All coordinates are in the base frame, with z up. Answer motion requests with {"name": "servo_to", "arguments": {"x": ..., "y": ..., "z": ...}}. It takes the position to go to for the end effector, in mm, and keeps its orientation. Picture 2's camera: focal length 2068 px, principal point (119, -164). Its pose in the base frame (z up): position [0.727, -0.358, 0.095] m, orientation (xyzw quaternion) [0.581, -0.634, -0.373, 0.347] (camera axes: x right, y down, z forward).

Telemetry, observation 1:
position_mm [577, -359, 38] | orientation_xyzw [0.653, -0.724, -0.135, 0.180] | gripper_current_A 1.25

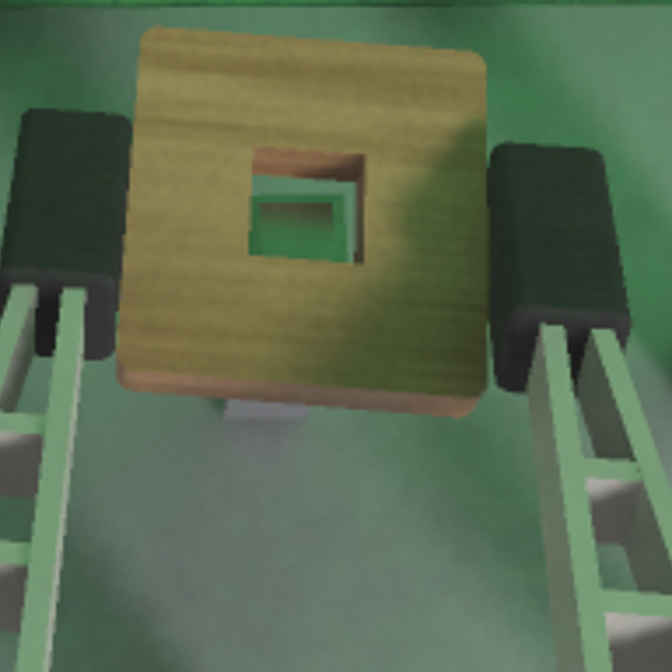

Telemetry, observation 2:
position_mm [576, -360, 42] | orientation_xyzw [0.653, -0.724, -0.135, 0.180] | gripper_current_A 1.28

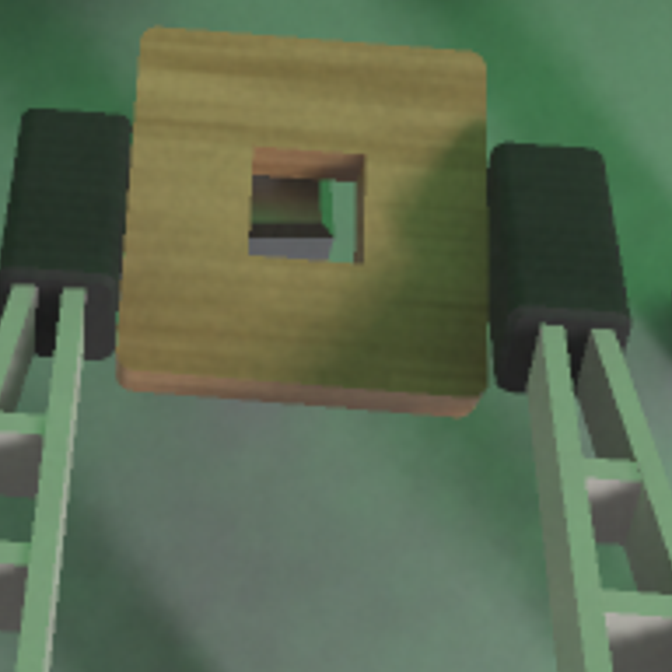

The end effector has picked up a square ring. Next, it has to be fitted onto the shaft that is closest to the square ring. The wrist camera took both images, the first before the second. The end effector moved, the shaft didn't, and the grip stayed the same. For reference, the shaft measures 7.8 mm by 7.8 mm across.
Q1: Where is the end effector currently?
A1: [576, -360, 42]
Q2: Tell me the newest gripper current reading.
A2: 1.28 A
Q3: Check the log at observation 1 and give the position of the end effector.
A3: [577, -359, 38]
